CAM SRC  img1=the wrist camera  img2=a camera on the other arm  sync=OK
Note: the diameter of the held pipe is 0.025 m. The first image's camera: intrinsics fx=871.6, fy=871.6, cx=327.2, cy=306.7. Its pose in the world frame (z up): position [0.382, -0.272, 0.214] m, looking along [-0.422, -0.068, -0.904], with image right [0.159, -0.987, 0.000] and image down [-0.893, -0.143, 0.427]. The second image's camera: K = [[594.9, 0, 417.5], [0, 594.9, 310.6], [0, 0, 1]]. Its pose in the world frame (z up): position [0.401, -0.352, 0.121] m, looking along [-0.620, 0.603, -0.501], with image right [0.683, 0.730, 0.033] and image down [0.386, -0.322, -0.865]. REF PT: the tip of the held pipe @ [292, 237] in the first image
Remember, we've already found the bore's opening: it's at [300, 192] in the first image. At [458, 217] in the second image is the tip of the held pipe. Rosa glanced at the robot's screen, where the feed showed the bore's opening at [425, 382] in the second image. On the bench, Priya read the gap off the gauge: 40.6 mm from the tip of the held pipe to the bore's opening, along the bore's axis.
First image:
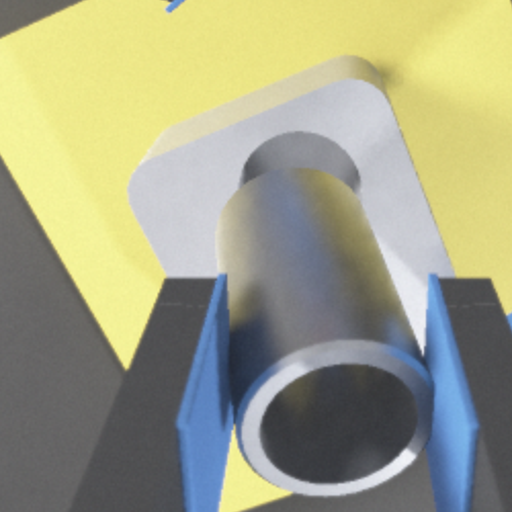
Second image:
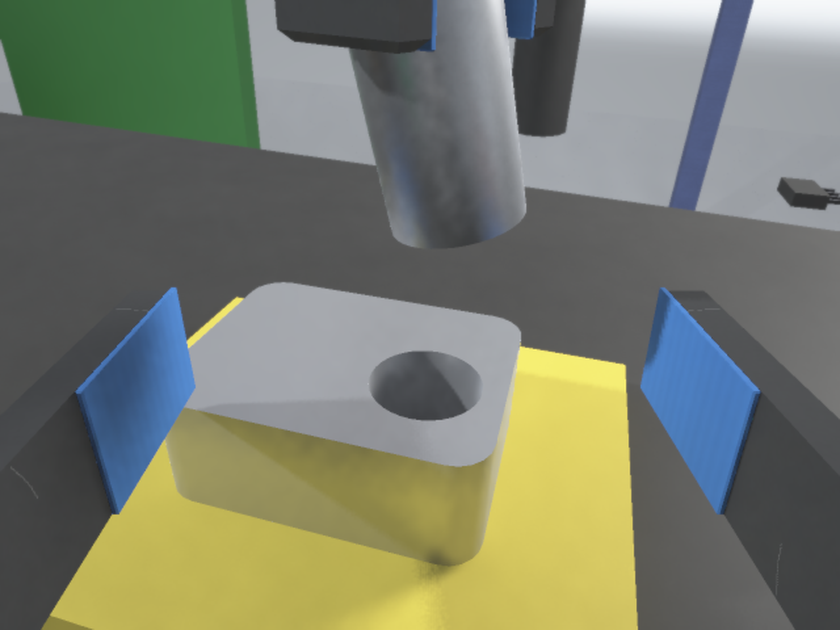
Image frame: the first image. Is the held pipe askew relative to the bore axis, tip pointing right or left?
Left

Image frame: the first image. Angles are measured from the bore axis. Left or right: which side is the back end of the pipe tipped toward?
Right

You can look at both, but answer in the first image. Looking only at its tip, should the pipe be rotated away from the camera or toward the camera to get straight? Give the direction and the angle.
Away from the camera, 8.6°

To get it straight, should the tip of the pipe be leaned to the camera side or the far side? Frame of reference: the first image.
Lean it 8.6° to the far side.

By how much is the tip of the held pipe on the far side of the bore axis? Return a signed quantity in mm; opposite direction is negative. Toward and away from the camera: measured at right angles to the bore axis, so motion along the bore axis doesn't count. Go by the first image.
-5.3
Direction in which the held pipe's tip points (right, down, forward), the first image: [-0.16, -0.56, 0.81]
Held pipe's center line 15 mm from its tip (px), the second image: [444, 137]
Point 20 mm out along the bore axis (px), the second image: [429, 305]
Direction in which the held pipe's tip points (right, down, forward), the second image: [0.19, 0.84, 0.51]
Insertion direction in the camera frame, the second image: [-0.03, 0.86, 0.50]
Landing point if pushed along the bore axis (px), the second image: [445, 392]
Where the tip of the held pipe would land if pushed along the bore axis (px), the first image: [299, 167]

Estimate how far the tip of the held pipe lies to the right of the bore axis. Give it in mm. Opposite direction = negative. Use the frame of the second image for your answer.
4.5

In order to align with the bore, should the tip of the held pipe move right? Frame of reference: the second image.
No

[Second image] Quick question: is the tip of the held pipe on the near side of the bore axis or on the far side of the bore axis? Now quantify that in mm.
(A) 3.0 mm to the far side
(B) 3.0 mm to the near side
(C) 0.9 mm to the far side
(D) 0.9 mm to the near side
B

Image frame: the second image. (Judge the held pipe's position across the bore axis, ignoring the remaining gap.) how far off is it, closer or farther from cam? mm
closer, 3.0 mm
